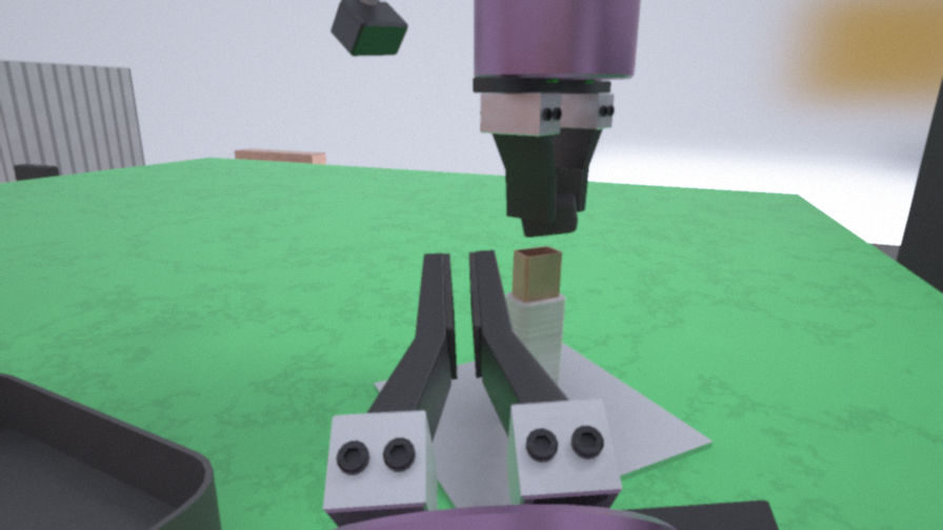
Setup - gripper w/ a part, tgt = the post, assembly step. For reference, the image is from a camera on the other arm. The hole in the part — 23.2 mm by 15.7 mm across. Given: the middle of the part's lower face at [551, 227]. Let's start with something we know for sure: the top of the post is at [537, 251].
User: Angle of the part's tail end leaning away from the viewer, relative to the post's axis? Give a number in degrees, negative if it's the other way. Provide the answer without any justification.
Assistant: -11
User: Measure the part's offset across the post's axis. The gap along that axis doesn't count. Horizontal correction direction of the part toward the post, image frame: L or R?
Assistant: L
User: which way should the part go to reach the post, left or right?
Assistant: left
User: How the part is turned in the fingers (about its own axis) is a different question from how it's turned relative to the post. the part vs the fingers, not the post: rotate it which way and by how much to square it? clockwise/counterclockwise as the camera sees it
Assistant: clockwise, 24°
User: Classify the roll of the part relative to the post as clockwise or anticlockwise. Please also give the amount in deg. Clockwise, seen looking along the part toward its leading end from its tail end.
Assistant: Clockwise, 41°
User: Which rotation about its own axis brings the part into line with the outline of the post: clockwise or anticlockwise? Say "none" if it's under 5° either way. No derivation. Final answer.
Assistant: Anticlockwise
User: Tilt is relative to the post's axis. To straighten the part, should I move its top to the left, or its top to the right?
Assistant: Top to the right
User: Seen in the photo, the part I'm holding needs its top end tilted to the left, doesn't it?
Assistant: No
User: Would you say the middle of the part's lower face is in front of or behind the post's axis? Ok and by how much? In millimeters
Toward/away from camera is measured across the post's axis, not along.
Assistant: Behind, 2.6 mm
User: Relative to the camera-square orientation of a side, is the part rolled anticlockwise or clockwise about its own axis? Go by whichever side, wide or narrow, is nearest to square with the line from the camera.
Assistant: Clockwise
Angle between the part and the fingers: 15°
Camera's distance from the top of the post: 28.0 cm
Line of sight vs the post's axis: 75°
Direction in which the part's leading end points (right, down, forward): [0.22, 0.88, 0.43]
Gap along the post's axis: 11.9 mm
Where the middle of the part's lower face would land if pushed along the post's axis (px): [549, 250]
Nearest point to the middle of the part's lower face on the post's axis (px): [539, 228]
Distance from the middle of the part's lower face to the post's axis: 6.5 mm
